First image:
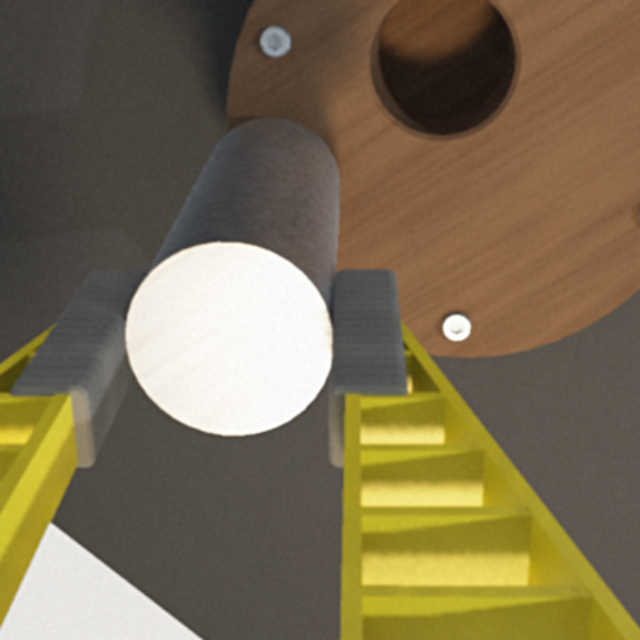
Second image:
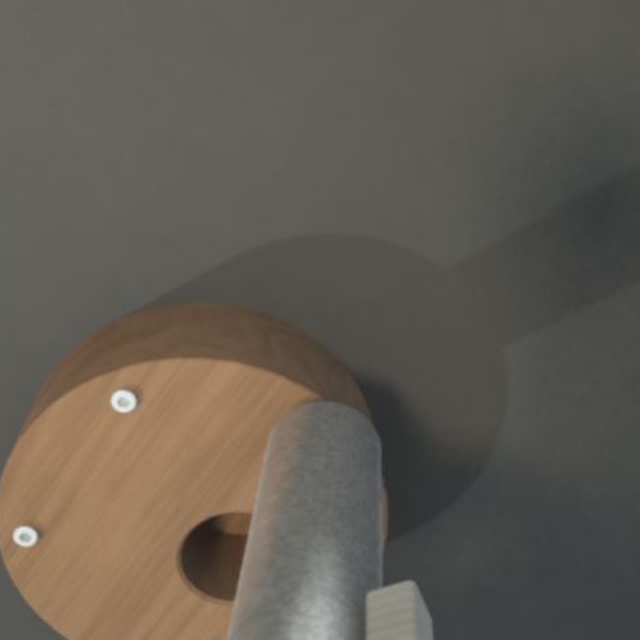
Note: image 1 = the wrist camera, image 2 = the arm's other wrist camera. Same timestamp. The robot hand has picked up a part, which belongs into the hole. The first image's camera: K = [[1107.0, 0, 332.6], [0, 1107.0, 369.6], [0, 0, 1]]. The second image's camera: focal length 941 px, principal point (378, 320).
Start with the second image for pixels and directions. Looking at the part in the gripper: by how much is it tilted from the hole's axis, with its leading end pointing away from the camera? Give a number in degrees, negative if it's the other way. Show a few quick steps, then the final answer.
If it were straight, the part would be seen about 33° from end-on
It's seen about 32° from end-on
Its rear end leans 33 - 32 = 1° closer to the camera, so its leading end points farther from the camera
Answer: 1
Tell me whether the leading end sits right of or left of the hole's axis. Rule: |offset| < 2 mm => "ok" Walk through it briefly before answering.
Leading end at (324, 451), hole at (236, 560)
Gap along the axis ≈ 4.1 mm
Pushed straight in, it lands at (323, 442)
Its miss has a component of 88.2 px right
Scale that way ≈ 3.89 px/mm
Offset = 88.2 / 3.89 = 22.7 mm
Answer: Right
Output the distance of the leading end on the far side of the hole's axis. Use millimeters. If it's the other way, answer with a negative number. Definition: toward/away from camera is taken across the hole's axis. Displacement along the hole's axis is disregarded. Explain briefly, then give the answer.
Leading end at (324, 451), hole at (236, 560)
Gap along the axis ≈ 4.1 mm
Pushed straight in, it lands at (323, 442)
Its miss has a component of 114.6 px closer to the camera
Scale that way ≈ 3.2 px/mm
Offset = 114.6 / 3.2 = 35.8 mm
Answer: -35.8
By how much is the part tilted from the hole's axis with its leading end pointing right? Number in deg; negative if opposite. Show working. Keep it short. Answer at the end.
Leading end at (324, 451)
50 mm back along its center line: (311, 584)
If it were straight, that would be at (336, 587)
The difference has a component of 25.5 px left
At about 5.01 px/mm, that's 25.5 / 5.01 = 5.1 mm
Its rear end leans asin(5.1 / 50) = 6° that way, so its leading end points right
Answer: 6
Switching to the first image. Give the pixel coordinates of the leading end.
(272, 185)
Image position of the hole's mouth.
(442, 62)
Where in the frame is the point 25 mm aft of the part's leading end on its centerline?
(263, 219)
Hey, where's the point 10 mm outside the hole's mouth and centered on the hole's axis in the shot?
(441, 67)
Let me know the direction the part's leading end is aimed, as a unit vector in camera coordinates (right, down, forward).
[0.02, -0.40, 0.92]
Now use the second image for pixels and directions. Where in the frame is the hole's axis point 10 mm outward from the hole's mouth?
(234, 585)
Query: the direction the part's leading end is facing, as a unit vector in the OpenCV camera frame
[0.00, -0.40, 0.92]
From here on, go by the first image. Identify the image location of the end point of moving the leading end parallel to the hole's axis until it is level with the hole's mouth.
(275, 182)
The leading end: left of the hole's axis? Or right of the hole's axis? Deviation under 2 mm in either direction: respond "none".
Left
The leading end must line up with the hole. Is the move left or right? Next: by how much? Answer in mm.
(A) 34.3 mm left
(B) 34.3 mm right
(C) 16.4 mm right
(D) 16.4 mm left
B
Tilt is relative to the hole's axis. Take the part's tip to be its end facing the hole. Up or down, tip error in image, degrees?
Up 3°
